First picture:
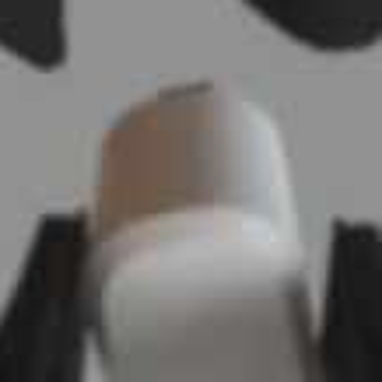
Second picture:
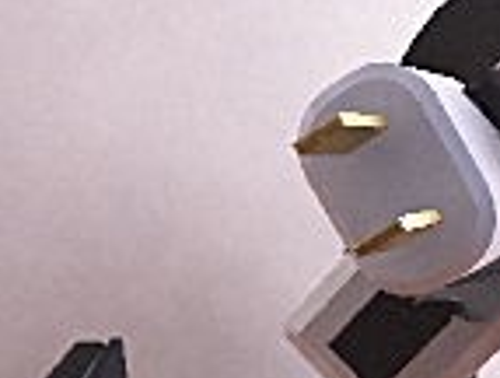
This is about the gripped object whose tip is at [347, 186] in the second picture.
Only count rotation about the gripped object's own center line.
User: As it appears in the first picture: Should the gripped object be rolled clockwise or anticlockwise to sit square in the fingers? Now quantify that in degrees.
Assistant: Clockwise, 15°

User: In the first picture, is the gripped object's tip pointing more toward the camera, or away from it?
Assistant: Away

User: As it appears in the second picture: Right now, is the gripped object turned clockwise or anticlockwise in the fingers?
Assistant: Clockwise
